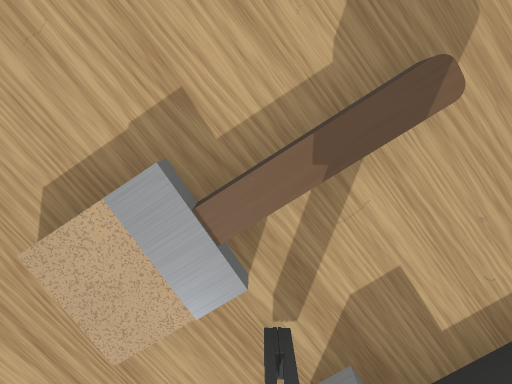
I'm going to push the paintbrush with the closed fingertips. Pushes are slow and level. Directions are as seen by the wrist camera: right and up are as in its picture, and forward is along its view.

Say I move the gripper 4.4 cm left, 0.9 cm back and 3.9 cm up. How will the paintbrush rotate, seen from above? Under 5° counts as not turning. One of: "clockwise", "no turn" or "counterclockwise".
clockwise
